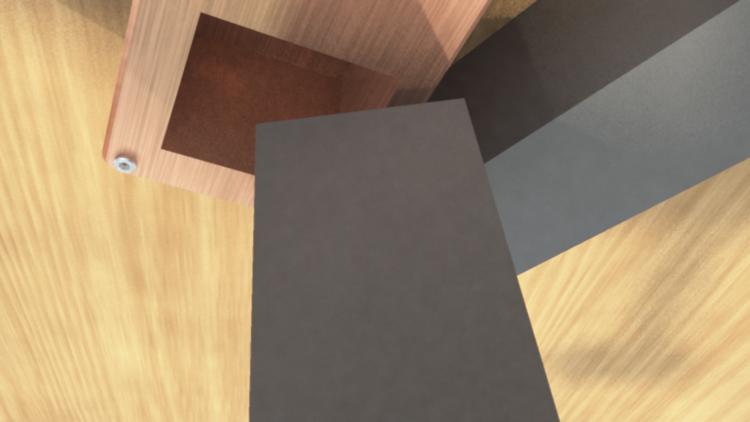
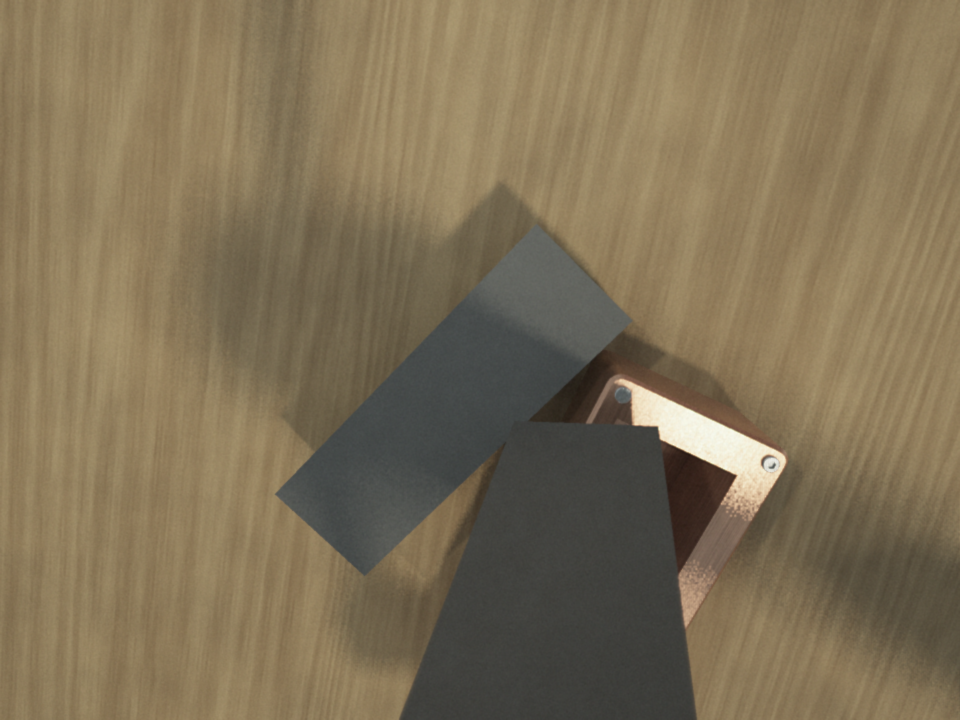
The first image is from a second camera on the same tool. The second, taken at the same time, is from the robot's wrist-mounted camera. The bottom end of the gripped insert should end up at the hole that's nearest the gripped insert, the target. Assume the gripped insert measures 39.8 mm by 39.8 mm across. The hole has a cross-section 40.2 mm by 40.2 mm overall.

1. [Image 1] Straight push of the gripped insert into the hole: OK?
No. Tilt the gripped insert's rear end 6° to the left and 8° away from the viewer, pivoting on its tip. Roll it 27° clockwise, as seen from its rear end. Shift the gripped insert 21.0 mm to the left and 6.1 mm toward the viewer. Then slide it straight in.
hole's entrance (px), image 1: (274, 116)
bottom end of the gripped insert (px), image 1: (369, 187)
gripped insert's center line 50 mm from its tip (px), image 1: (396, 396)
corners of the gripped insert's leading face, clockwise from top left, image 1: (255, 123), (464, 98), (464, 241), (289, 263)
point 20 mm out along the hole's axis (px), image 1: (263, 190)
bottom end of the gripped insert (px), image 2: (585, 486)
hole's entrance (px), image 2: (645, 503)
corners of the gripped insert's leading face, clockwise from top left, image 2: (514, 421), (658, 425), (654, 551), (519, 541)
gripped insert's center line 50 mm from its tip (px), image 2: (572, 601)
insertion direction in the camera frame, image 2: [0.08, -0.20, 0.98]
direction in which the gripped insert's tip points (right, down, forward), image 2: [0.20, -0.31, 0.93]
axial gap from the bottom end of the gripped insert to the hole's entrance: 11.5 mm
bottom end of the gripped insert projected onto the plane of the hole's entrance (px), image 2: (581, 472)
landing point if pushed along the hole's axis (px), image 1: (371, 146)
